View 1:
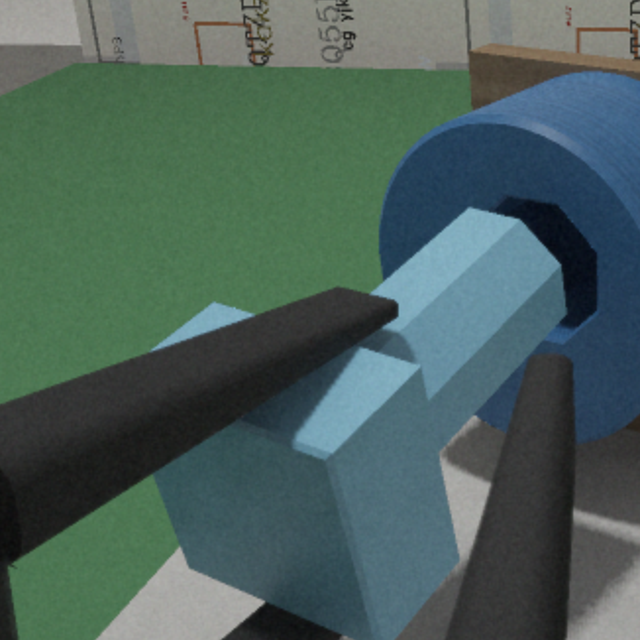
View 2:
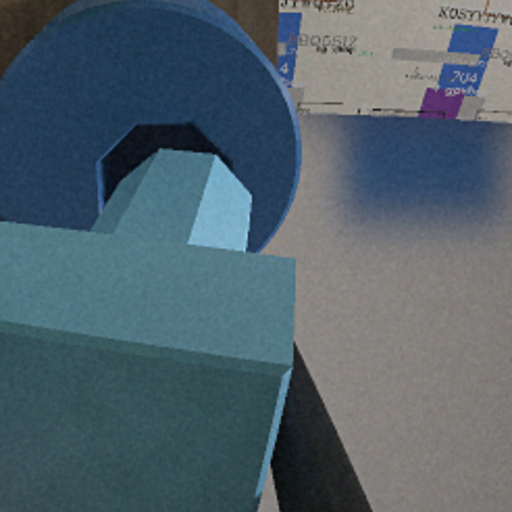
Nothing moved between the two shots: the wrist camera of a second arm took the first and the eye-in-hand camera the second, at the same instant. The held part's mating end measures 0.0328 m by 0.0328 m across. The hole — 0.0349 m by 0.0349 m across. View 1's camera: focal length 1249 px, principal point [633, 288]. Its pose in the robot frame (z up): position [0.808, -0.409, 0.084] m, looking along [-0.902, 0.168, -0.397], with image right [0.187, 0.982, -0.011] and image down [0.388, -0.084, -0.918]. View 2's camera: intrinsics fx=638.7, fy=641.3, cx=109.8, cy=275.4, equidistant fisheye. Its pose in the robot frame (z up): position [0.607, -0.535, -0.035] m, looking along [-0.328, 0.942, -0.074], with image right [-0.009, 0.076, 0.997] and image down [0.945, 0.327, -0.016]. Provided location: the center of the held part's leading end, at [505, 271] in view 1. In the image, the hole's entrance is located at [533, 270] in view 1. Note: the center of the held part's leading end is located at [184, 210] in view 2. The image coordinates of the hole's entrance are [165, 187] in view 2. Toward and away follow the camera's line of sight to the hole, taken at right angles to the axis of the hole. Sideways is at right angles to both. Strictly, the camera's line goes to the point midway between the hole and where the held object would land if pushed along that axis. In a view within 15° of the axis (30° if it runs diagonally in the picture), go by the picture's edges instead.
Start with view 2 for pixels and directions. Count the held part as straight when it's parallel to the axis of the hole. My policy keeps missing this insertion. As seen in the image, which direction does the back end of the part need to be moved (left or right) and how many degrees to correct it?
Right, 12 degrees
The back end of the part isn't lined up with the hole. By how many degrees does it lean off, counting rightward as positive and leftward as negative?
-12°
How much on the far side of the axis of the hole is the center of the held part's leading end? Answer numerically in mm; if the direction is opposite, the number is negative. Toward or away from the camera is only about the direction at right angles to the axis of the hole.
1.3
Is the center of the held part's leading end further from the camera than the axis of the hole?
Yes
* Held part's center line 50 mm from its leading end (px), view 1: [373, 399]
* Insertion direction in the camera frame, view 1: [0.48, -0.35, 0.80]
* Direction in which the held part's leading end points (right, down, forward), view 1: [0.47, -0.53, 0.71]
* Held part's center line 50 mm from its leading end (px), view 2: [142, 326]
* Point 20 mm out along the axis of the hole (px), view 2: [167, 219]
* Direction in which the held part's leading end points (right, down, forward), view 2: [0.25, -0.51, 0.82]
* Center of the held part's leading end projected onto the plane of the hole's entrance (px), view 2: [182, 190]
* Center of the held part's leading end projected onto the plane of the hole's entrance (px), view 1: [536, 252]
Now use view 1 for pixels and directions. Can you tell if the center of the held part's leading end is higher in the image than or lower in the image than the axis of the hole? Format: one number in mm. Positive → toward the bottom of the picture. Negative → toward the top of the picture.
-3.2
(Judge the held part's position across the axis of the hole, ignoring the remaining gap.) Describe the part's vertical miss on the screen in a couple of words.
Too far up
